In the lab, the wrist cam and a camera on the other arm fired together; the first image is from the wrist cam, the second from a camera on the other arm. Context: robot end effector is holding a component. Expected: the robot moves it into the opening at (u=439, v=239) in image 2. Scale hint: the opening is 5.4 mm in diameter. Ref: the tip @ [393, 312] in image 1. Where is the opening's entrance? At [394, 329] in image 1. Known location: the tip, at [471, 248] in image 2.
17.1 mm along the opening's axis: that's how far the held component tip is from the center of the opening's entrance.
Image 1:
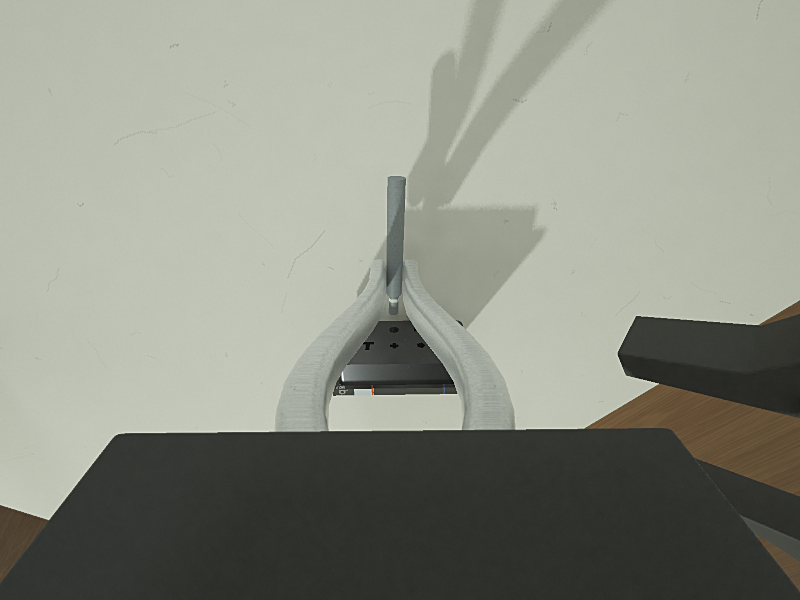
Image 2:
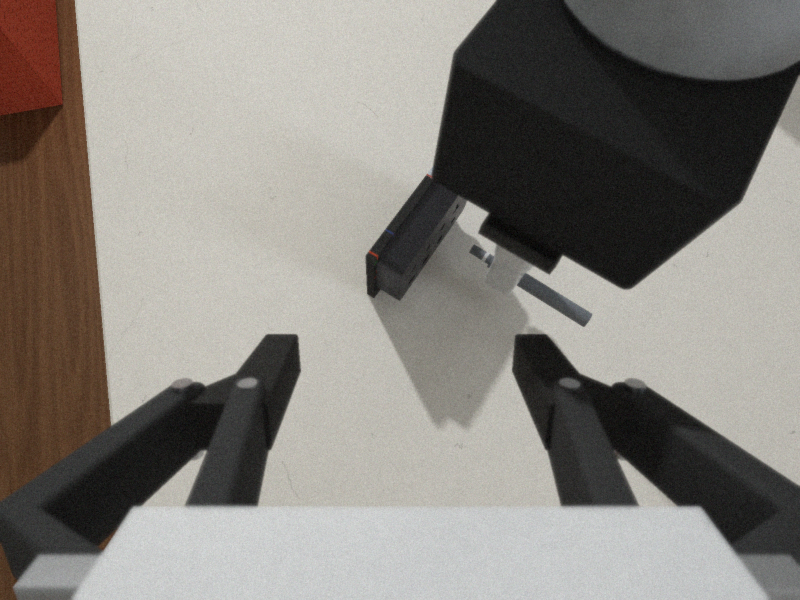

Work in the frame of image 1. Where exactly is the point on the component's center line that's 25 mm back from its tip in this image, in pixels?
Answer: [394, 266]
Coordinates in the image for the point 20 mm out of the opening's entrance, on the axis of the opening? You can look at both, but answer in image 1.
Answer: [393, 297]
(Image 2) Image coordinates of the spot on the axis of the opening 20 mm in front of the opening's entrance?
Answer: [473, 259]
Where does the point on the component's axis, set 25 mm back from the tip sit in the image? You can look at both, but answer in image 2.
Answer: [515, 275]
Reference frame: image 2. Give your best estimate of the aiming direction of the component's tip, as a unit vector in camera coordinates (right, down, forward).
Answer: [-0.82, -0.54, 0.16]
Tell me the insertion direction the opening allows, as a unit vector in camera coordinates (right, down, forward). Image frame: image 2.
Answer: [-0.84, -0.52, 0.15]
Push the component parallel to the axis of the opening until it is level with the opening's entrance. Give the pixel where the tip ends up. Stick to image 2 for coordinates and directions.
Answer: [442, 230]
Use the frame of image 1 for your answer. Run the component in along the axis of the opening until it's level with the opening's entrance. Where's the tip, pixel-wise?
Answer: [393, 340]
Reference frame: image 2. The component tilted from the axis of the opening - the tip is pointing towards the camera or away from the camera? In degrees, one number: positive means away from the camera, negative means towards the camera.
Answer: +1
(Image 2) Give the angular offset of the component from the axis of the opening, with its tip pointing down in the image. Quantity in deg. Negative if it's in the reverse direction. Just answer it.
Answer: -1
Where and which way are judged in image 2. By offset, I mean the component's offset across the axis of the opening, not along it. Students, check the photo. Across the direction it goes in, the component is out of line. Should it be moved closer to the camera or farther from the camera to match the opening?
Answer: Farther
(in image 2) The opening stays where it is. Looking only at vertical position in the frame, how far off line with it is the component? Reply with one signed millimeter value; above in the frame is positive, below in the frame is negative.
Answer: +4 mm
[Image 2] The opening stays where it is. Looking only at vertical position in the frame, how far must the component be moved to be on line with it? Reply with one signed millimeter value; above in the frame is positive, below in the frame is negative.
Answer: -4 mm
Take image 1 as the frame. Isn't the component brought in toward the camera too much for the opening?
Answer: Yes
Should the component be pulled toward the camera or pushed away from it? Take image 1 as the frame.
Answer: pushed
